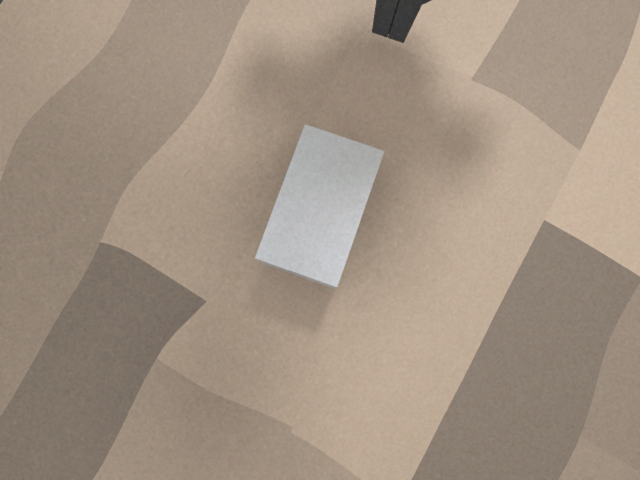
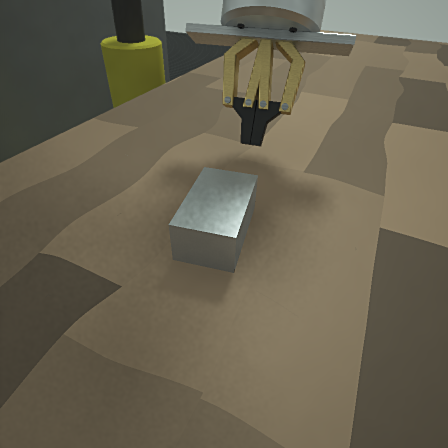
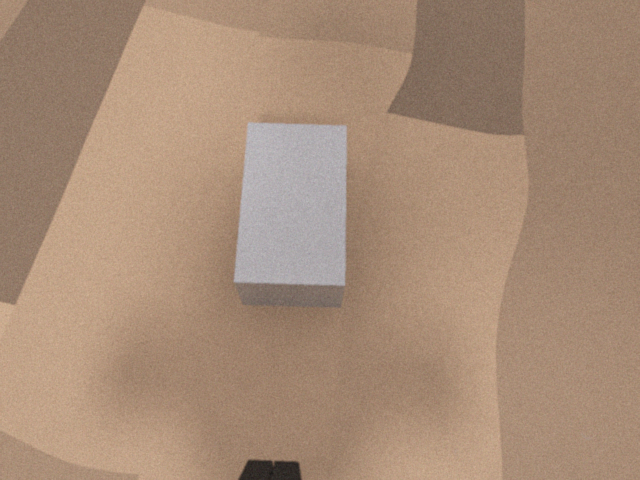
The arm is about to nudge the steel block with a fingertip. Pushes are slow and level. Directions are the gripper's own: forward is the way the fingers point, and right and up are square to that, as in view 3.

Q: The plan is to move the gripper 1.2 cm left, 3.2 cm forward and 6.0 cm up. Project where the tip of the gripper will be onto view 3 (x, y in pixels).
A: [251, 245]

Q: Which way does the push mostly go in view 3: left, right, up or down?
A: up

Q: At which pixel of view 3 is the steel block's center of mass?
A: [294, 215]

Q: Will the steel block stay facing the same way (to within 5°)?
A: No.

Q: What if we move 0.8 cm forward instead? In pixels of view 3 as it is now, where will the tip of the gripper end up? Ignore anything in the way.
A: [275, 465]
